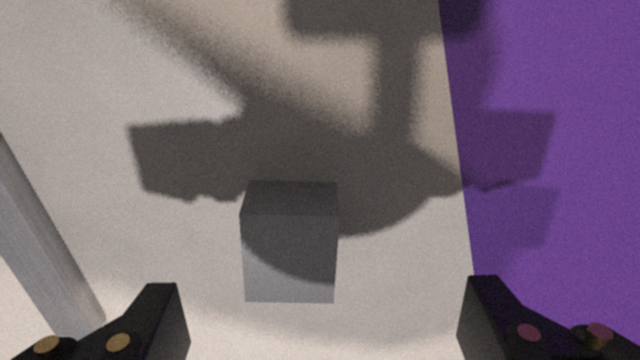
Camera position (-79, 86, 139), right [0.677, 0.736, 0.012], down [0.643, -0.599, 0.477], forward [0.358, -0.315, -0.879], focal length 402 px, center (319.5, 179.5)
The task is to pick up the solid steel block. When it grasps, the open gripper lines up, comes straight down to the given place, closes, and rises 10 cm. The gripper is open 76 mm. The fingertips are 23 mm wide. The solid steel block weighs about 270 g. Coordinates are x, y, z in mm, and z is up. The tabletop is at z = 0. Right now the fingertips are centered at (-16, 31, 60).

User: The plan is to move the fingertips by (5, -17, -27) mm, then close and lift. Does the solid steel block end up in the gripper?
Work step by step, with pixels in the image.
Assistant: Open fingertips: (187, 284) and (403, 279)
Their height above the table: 32 mm
Way in: clear.
Between the pads: nothing. They close 8 mm short of it.
Answer: No.
